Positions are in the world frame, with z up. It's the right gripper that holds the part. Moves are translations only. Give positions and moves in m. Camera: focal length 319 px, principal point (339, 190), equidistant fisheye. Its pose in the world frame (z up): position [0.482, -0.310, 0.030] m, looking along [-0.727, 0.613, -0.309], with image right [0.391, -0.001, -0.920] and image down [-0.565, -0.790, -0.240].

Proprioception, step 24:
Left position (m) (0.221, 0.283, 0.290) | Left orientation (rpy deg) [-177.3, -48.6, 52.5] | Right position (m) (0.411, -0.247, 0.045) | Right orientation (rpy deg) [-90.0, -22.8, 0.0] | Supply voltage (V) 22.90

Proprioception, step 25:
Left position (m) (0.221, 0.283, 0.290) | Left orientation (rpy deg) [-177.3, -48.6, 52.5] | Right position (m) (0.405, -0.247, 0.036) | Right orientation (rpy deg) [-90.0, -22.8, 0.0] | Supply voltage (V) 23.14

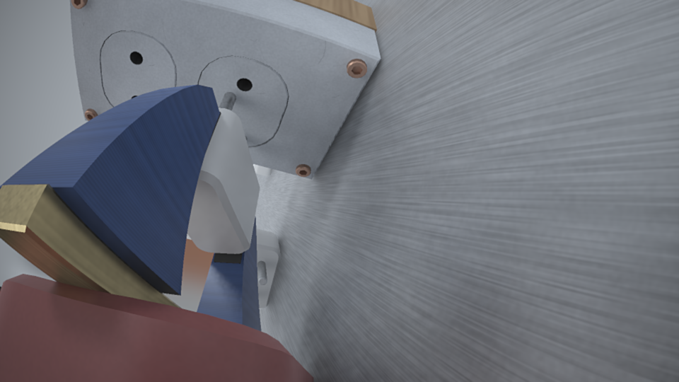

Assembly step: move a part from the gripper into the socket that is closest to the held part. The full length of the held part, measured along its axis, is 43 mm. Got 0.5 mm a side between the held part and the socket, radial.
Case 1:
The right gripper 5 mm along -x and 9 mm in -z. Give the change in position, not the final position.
(-0.005, 0.000, -0.009)

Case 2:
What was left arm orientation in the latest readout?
[-177.3, -48.6, 52.5]

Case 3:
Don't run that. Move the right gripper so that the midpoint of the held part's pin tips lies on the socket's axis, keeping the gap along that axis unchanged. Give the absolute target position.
(0.410, -0.247, 0.036)
